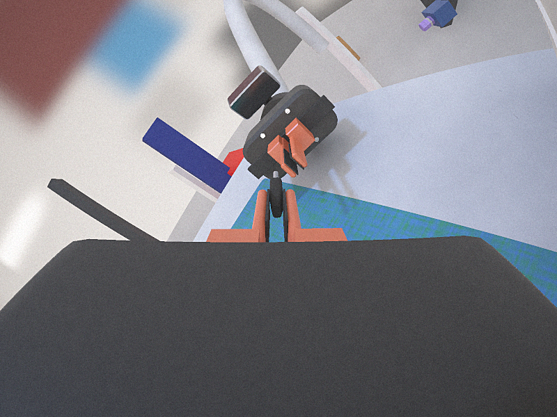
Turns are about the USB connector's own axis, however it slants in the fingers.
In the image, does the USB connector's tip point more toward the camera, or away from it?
Away
